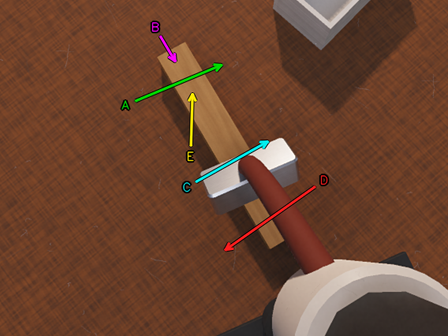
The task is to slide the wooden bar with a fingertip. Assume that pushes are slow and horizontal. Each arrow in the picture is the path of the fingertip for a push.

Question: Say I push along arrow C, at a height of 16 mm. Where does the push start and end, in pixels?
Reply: From (196, 181) to (267, 141)

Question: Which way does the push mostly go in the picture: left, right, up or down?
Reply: right

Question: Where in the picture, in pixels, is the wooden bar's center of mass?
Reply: (226, 144)

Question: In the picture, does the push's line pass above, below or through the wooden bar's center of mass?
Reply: Below it

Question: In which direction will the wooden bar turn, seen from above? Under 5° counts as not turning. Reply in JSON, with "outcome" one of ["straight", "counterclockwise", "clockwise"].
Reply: {"outcome": "counterclockwise"}
